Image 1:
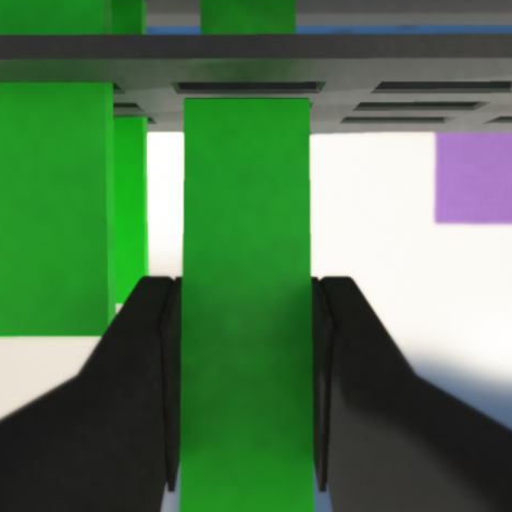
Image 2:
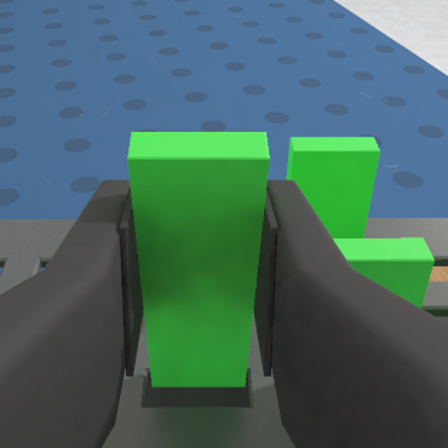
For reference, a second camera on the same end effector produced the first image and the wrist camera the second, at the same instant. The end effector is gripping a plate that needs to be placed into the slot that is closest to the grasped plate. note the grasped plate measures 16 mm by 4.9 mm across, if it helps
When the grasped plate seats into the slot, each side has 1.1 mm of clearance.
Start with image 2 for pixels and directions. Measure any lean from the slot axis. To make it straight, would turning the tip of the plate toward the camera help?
Yes
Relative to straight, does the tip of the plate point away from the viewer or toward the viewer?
away
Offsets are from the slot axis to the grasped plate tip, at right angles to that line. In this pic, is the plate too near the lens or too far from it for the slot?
Too far
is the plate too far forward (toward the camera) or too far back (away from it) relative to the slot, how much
too far back, 1 mm
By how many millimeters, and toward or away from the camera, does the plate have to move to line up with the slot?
1 mm toward the camera.
